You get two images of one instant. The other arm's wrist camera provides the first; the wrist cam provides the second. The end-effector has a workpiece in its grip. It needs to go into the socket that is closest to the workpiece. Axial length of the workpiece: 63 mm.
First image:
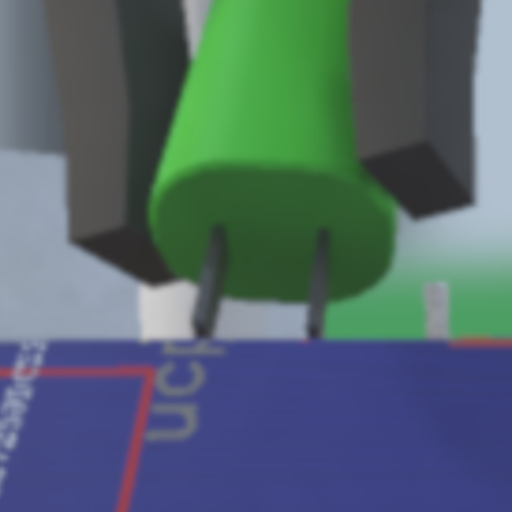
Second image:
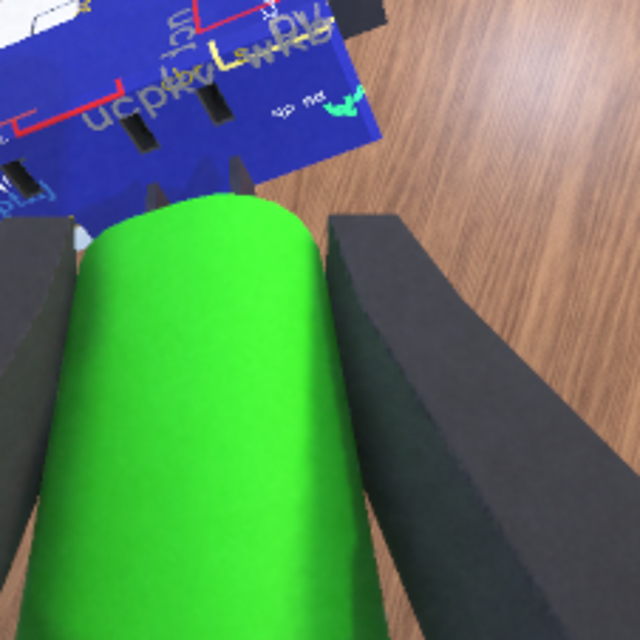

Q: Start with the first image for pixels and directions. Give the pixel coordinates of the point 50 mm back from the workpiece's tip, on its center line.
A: (302, 69)
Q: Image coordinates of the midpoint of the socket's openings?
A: (257, 393)
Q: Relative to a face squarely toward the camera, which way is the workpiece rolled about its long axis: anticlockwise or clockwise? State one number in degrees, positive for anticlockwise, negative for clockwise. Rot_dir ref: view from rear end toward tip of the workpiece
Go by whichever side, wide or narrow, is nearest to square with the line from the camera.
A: -10.5
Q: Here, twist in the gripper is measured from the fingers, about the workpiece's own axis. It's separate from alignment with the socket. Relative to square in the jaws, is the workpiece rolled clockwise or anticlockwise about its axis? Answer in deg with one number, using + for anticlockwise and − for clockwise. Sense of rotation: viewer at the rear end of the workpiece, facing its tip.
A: 23.3
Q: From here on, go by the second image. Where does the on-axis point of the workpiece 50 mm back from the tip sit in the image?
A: (202, 601)
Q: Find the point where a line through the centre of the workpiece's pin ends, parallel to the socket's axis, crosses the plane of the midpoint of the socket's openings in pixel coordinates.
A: (196, 134)
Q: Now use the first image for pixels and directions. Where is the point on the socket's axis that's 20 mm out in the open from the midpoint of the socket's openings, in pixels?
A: (271, 254)
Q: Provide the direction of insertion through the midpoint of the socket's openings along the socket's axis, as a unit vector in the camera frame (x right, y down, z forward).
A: [0.03, 0.66, -0.75]
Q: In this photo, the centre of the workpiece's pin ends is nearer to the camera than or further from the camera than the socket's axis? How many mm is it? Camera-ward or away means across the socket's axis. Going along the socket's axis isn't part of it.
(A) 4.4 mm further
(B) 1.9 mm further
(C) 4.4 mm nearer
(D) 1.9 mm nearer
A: A
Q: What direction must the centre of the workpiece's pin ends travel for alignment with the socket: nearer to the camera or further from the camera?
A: Nearer
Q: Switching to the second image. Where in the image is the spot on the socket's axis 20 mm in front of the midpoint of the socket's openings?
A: (185, 222)
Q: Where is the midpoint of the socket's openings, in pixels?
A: (177, 119)
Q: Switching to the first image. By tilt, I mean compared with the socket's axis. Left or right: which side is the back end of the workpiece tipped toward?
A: Right
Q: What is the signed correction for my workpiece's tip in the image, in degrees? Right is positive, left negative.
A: 2.7°
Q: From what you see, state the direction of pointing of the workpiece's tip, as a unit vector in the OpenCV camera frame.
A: [-0.03, 0.71, -0.70]
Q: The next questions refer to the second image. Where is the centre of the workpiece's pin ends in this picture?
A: (201, 182)
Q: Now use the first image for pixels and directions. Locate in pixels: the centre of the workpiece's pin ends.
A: (256, 344)
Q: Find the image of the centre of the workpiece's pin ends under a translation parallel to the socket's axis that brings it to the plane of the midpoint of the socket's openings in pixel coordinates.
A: (248, 418)
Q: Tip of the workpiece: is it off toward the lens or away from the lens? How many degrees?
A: Away from the lens, 4.1°
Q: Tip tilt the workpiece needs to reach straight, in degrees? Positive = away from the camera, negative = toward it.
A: -4.1°
